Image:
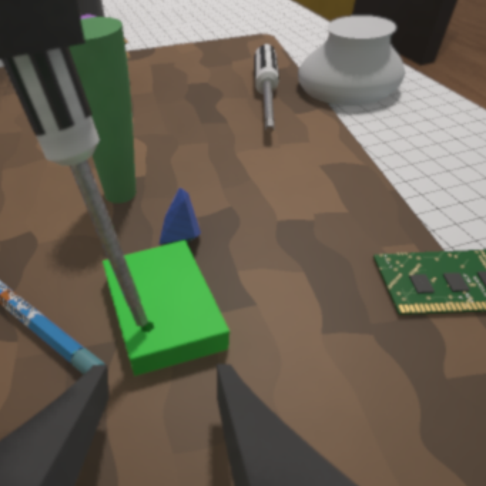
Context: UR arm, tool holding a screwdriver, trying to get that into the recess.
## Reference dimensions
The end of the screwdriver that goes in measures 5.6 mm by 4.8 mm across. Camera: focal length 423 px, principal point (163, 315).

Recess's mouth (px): (147, 326)
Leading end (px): (142, 322)
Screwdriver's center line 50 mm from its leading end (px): (94, 203)
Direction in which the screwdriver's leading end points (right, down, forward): [0.26, 0.74, 0.62]
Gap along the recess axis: 5 mm
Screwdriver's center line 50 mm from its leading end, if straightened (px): (121, 214)
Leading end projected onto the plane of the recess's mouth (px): (143, 329)
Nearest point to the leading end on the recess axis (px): (145, 319)
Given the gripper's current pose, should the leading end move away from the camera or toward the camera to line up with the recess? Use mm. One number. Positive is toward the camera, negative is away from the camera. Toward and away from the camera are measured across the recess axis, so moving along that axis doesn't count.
-1
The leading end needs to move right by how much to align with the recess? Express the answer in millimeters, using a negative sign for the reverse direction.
2
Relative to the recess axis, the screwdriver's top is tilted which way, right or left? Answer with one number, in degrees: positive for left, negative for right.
9
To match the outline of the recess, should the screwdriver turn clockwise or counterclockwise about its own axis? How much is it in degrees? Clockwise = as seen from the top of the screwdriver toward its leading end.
Hard to tell from this view: probably between 8° clockwise and 23° counterclockwise. A closer look or another angle would help.
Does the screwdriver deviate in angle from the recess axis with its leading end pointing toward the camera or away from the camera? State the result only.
Toward
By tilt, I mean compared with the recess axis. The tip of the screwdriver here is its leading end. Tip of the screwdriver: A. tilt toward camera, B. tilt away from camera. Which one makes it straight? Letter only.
B
